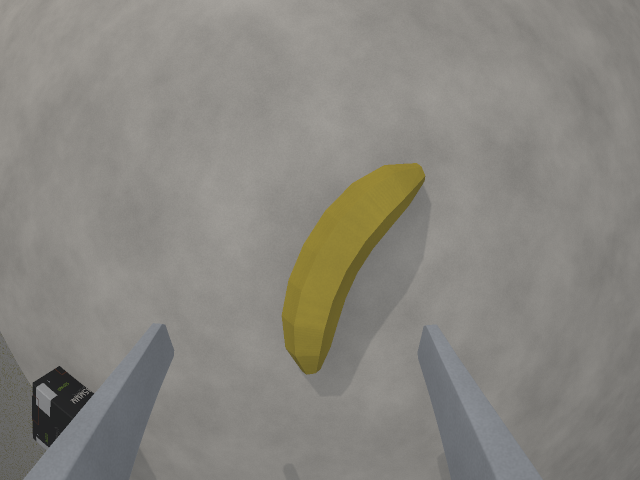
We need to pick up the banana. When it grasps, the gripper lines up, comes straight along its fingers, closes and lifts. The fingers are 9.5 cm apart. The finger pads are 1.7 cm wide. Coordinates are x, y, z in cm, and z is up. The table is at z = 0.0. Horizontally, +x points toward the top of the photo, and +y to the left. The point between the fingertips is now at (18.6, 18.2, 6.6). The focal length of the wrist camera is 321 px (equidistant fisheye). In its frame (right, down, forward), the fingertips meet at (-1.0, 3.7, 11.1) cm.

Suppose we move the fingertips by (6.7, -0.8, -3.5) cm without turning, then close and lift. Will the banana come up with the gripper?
No.
